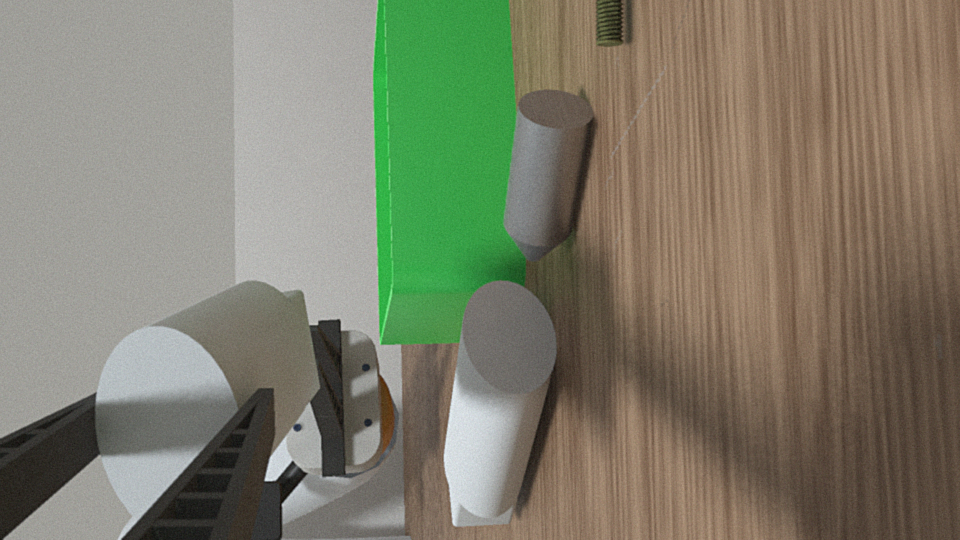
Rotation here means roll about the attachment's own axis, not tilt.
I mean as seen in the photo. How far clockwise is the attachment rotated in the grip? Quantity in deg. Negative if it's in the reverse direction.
-9

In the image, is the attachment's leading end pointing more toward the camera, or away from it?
away

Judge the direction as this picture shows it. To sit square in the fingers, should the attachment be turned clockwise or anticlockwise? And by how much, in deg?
clockwise, 9°
